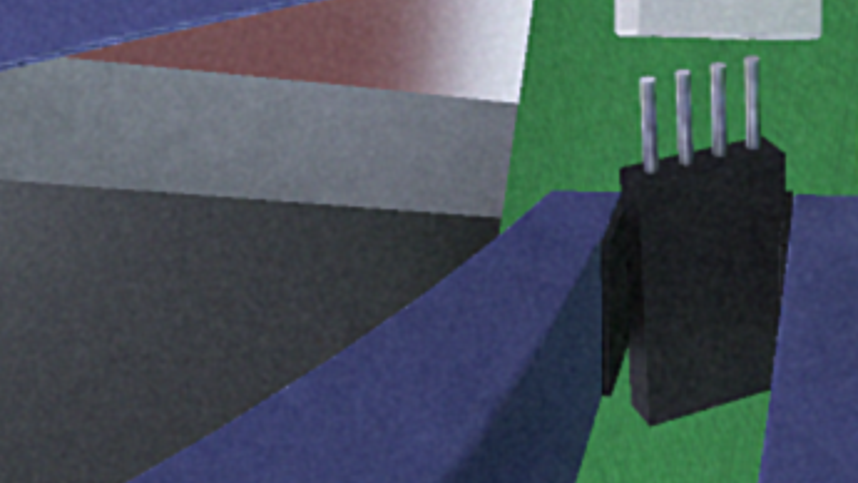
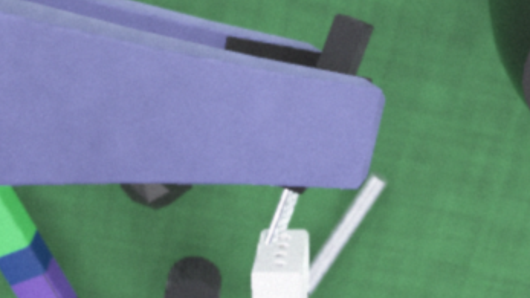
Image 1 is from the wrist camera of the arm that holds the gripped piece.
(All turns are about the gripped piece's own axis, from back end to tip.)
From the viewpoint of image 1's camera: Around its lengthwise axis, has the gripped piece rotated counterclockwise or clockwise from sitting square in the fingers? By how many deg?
Counterclockwise, 29.7°
